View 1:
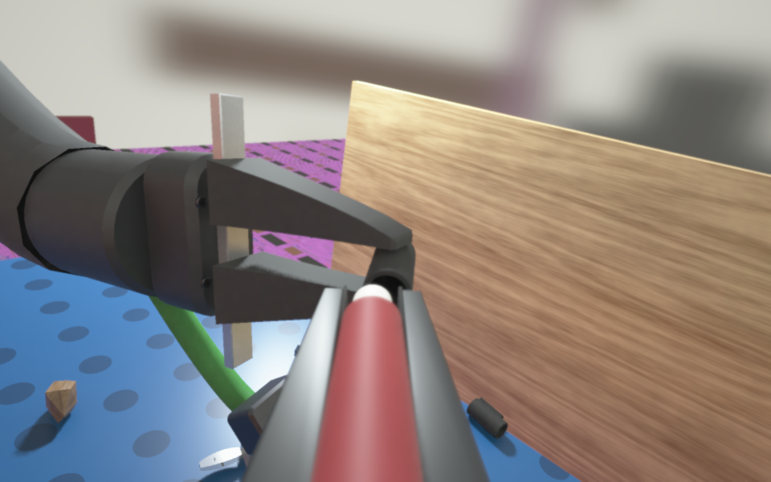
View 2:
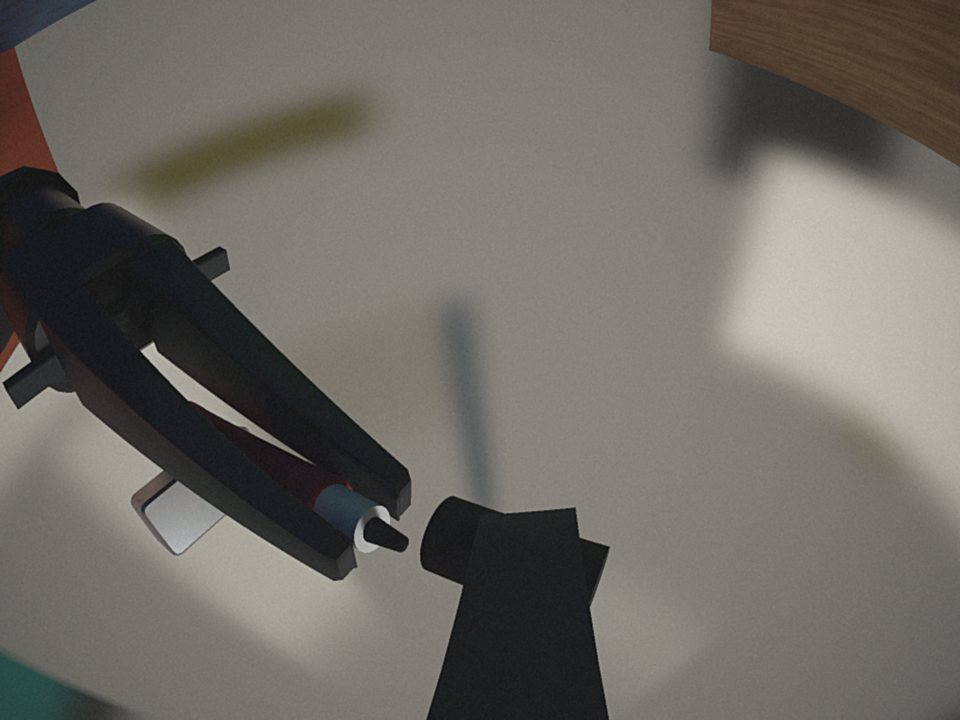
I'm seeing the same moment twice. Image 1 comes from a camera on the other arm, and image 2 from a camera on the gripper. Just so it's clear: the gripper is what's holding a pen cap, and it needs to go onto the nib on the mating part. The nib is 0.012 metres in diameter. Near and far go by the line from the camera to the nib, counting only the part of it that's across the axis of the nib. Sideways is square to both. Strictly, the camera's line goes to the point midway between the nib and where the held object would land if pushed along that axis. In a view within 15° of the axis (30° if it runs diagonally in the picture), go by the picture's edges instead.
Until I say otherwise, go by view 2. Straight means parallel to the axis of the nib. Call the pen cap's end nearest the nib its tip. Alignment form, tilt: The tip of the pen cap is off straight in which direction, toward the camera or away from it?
The tip is off straight by 9.9° toward the camera.

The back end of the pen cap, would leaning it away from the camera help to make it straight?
No

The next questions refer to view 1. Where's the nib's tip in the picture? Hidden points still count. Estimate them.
(372, 292)

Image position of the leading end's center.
(387, 293)

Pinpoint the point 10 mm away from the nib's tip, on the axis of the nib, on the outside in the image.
(373, 282)

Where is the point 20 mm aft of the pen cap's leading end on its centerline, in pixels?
(392, 267)

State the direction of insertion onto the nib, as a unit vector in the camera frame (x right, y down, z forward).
[0.02, 0.23, -0.97]

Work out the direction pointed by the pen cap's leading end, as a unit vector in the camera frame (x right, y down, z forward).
[-0.10, 0.36, -0.93]

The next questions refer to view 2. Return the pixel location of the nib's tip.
(403, 544)

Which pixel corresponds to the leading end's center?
(439, 532)

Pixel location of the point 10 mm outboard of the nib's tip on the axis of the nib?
(442, 563)

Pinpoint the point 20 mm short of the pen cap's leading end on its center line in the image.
(535, 567)

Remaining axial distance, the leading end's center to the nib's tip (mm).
6.7 mm

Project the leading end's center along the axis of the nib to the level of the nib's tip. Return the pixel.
(413, 521)

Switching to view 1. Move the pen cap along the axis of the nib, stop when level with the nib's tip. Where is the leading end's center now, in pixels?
(387, 301)
